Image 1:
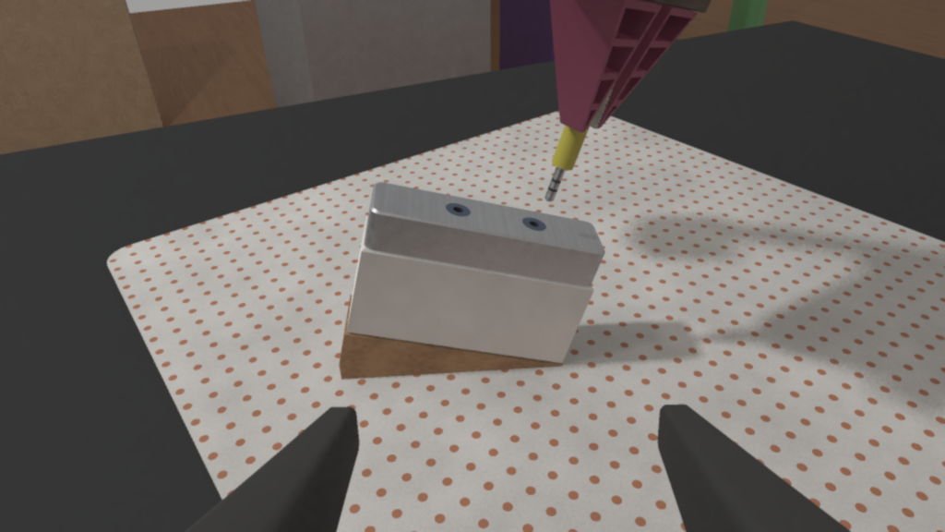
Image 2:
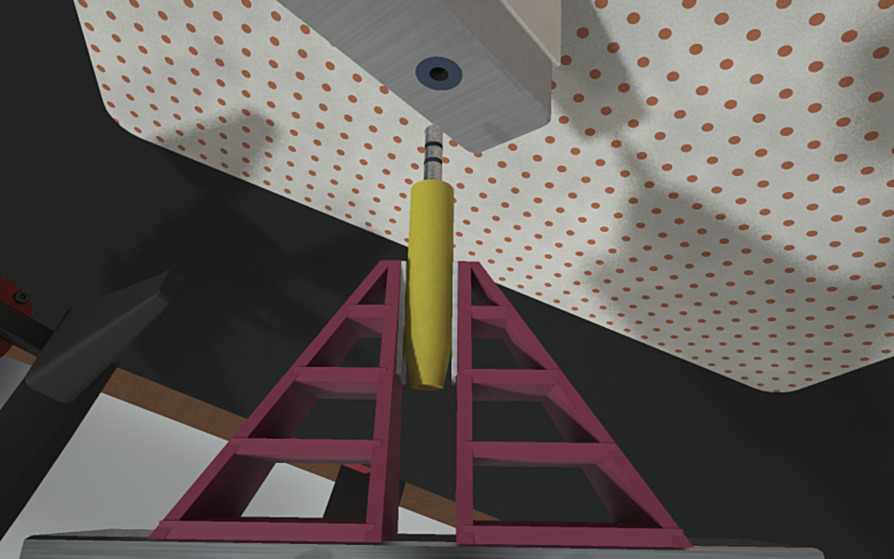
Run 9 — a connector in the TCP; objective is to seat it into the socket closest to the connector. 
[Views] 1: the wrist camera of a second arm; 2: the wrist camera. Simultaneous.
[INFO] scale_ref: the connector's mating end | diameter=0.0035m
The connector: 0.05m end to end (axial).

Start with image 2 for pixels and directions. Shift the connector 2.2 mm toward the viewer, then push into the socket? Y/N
No. Tilt the connector's tail end 3.9° to the left, pivoting on its leading end. Then make that move, and guide it straight in.
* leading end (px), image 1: (548, 200)
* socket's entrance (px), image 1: (534, 224)
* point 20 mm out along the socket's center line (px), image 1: (550, 176)
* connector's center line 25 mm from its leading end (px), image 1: (573, 136)
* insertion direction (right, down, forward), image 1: [-0.24, 0.81, 0.53]
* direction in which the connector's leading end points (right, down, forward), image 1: [-0.28, 0.83, 0.48]
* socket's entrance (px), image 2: (438, 74)
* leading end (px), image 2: (434, 128)
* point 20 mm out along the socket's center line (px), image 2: (429, 159)
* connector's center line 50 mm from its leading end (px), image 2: (427, 384)
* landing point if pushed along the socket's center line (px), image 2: (439, 82)
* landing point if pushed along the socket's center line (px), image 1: (539, 226)
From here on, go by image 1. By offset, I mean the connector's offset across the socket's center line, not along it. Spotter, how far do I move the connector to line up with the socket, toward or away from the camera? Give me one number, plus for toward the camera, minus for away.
-0.8 mm
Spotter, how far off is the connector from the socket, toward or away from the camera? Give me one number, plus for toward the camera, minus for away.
+0.8 mm
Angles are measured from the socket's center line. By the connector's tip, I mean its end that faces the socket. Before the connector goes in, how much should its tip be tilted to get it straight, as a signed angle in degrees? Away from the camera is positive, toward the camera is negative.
+3.7°
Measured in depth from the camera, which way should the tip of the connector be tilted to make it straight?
Away from the camera
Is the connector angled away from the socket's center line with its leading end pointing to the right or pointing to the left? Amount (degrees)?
left, 1.4°
